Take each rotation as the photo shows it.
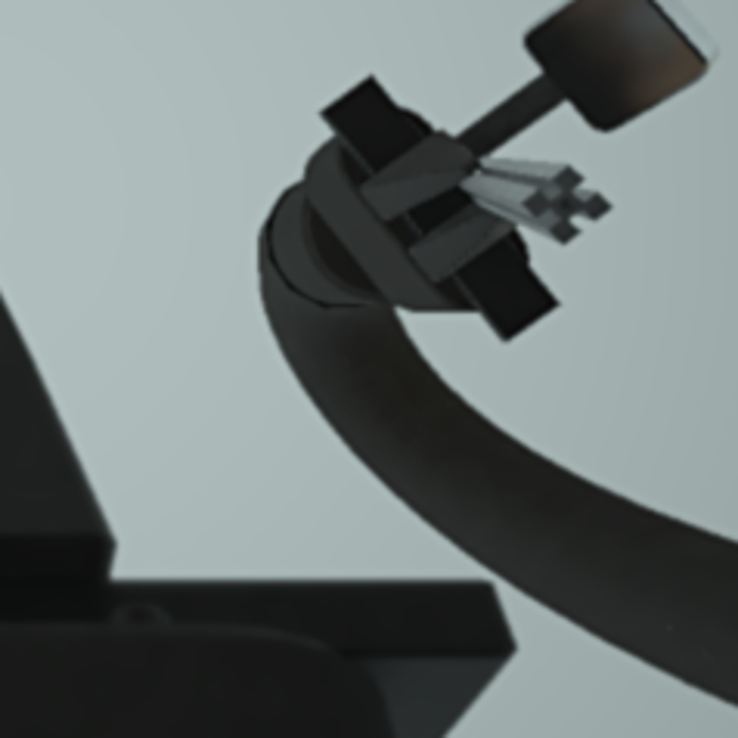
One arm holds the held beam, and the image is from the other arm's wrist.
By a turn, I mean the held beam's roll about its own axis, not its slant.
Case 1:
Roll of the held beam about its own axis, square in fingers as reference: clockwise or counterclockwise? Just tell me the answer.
counterclockwise
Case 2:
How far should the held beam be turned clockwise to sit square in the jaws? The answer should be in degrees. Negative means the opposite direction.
5
